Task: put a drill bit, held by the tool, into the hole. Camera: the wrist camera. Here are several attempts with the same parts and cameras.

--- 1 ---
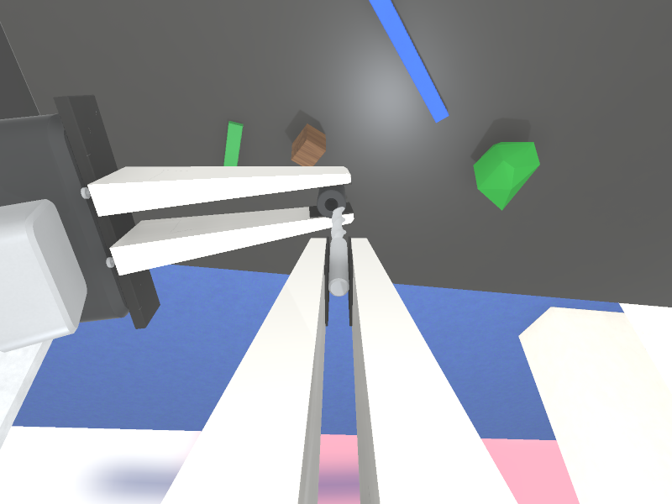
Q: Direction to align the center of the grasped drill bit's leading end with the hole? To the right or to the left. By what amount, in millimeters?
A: 3.4 mm left
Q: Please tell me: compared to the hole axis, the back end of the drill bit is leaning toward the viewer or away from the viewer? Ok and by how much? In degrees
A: 0°
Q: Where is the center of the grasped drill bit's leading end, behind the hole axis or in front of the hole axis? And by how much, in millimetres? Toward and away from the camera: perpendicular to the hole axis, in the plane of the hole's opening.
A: 0.0 mm
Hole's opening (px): (331, 204)
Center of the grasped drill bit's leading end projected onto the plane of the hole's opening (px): (338, 204)

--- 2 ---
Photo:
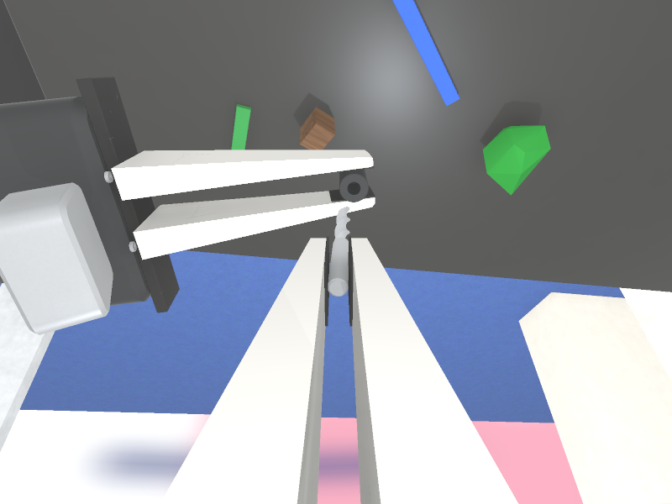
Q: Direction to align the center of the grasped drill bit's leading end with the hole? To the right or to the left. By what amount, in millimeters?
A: 5.3 mm right
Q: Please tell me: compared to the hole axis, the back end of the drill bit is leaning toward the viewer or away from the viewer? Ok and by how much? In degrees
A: 2° toward
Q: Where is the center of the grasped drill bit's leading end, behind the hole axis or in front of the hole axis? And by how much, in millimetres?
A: 6.1 mm behind
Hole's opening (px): (353, 188)
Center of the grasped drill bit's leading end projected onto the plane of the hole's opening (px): (343, 202)

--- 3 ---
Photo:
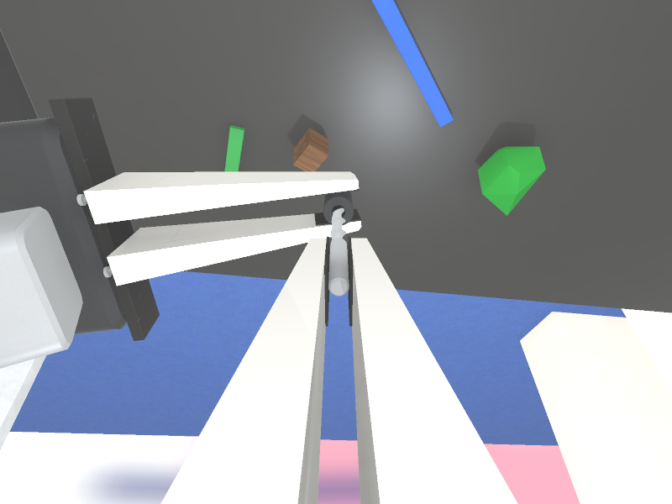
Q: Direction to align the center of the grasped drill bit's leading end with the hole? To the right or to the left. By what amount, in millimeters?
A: 0.0 mm
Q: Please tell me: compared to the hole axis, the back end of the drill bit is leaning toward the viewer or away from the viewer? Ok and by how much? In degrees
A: 0°
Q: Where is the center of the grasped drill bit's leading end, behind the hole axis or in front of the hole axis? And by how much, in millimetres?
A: 0.0 mm
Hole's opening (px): (338, 211)
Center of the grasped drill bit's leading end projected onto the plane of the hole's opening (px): (338, 211)

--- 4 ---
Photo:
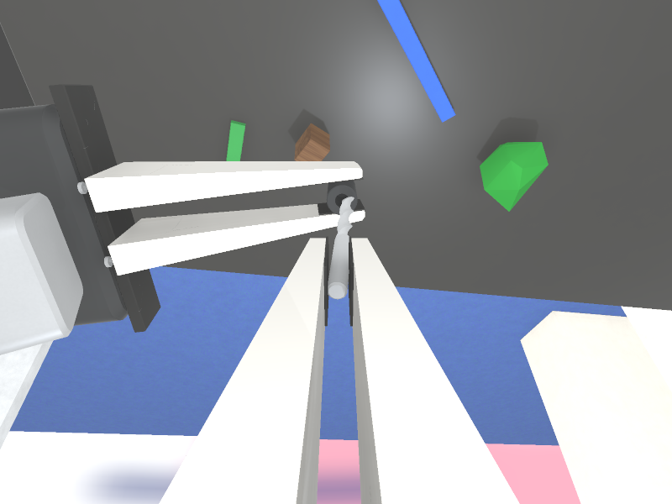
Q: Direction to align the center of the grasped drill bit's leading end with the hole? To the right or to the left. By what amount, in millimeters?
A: 2.6 mm left
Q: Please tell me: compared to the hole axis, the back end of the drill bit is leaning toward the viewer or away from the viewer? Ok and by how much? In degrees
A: 5° away
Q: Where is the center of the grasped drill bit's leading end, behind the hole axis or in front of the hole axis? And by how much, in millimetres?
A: 0.2 mm in front
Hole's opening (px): (342, 200)
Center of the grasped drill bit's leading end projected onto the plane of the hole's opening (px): (347, 199)

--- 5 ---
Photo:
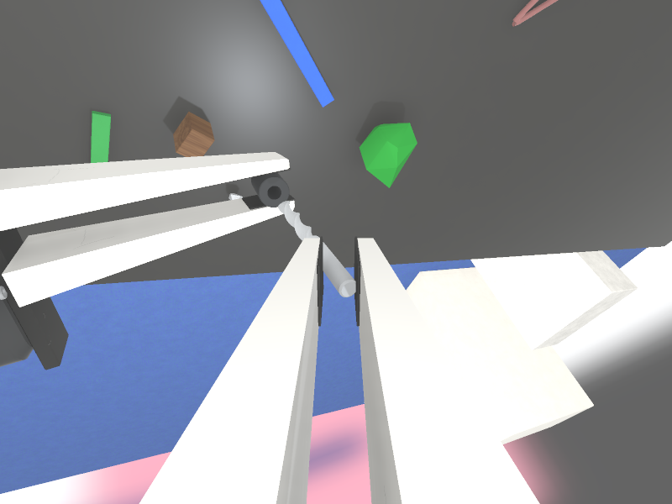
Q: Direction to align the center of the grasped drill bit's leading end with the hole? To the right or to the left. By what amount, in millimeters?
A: 2.8 mm left
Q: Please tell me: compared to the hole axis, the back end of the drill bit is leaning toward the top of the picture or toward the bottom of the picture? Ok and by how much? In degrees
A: 2° down
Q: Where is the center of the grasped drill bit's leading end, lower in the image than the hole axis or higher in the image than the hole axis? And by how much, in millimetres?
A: 4.0 mm lower
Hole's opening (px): (274, 192)
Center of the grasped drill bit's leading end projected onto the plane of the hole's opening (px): (281, 200)

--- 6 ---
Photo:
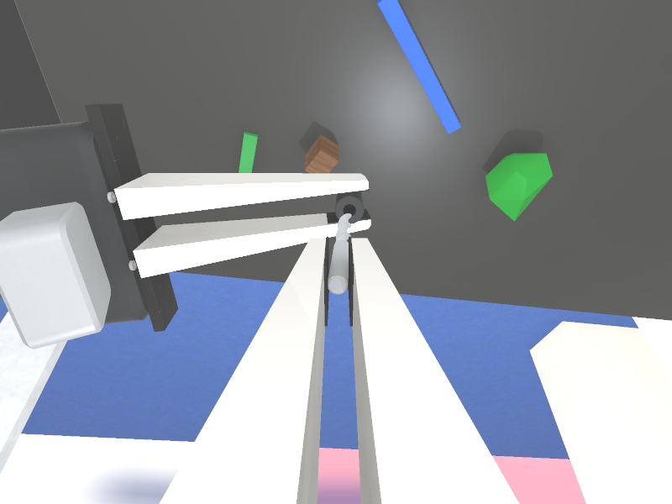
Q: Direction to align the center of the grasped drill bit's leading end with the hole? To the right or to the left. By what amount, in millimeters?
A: 1.7 mm right
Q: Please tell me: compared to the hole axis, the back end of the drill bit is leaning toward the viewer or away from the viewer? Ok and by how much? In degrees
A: 1° toward
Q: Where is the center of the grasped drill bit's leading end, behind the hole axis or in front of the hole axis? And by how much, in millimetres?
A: 0.0 mm
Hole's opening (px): (349, 210)
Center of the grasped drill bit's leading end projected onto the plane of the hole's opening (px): (345, 210)

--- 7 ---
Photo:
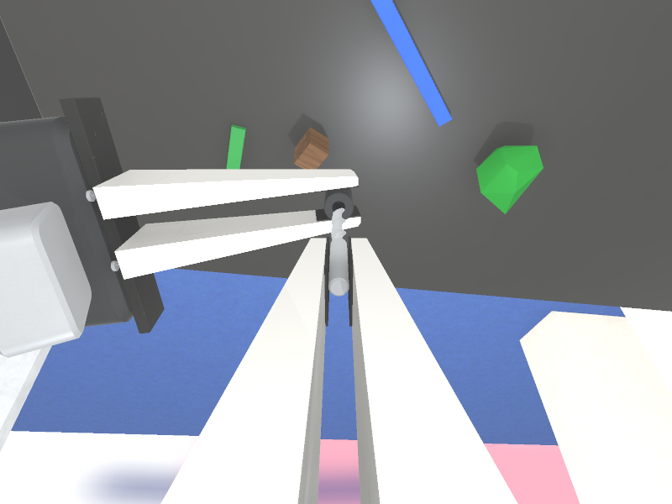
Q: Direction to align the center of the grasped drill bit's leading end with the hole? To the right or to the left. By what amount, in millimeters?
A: 0.0 mm
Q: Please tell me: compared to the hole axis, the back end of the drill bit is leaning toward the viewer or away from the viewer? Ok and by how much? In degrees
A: 0°
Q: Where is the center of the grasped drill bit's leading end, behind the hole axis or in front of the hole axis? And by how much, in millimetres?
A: 0.0 mm
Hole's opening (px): (338, 207)
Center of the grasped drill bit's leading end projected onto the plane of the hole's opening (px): (338, 207)

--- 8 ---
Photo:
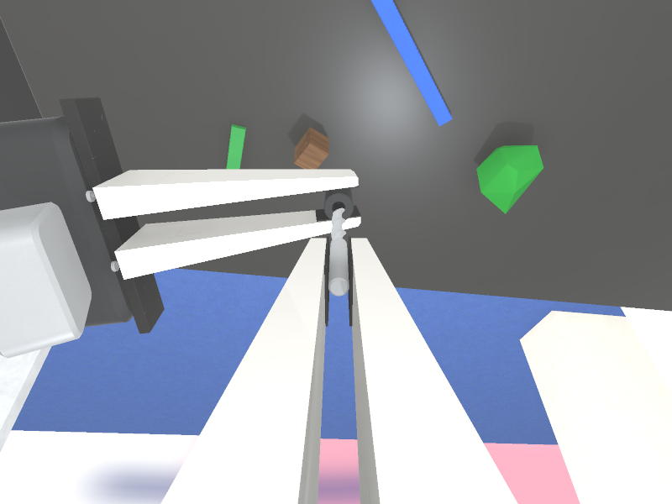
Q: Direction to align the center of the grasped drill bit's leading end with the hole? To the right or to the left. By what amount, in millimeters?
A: 0.0 mm
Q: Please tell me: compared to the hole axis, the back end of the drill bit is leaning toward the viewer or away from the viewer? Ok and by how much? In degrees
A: 0°
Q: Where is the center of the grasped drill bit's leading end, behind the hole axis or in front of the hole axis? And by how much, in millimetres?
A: 0.1 mm in front
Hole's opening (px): (338, 207)
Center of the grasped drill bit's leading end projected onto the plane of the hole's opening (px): (338, 207)
